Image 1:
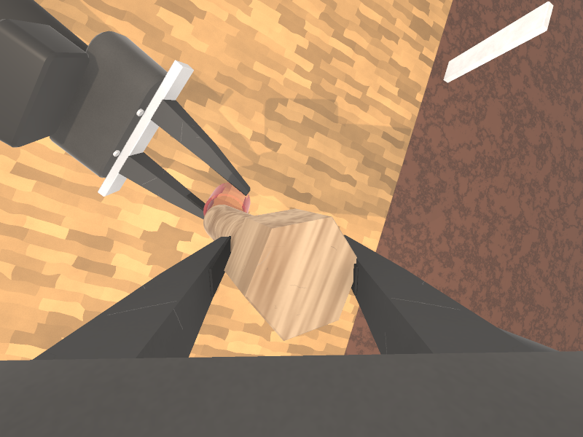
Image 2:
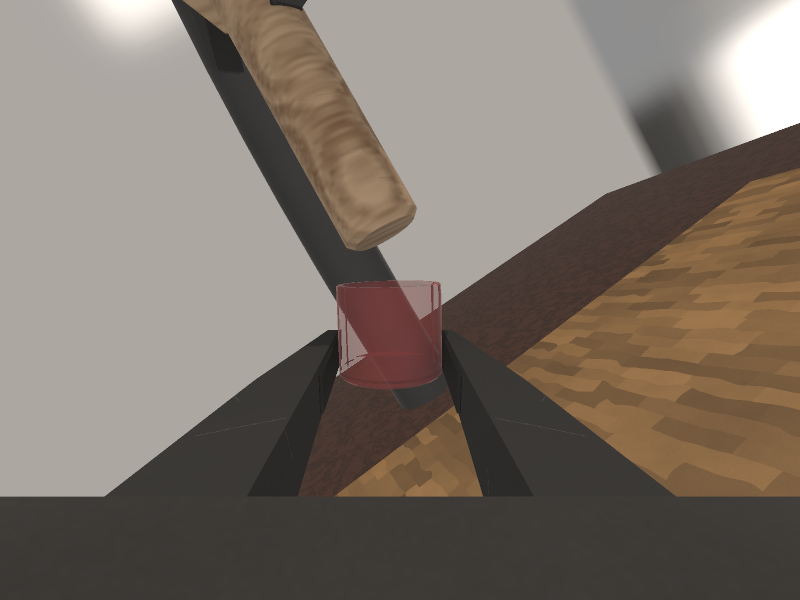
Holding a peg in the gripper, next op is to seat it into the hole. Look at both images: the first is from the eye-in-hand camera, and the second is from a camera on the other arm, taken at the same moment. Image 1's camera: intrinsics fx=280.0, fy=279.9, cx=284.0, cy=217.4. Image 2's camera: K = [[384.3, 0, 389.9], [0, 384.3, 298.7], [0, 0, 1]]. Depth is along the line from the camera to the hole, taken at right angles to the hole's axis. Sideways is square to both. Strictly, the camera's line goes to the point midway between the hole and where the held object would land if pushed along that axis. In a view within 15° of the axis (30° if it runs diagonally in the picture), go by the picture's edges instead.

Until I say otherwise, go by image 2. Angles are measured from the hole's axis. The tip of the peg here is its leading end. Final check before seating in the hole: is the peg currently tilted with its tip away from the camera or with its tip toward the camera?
It is tilted with its tip 11° toward the camera.
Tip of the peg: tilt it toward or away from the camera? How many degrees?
Away, 11°
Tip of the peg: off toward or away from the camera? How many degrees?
Toward, 11°
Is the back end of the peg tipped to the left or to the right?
left
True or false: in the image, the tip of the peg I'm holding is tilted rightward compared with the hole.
True
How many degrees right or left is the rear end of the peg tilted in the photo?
27° left.
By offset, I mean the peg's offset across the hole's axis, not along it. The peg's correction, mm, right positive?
0.7 mm
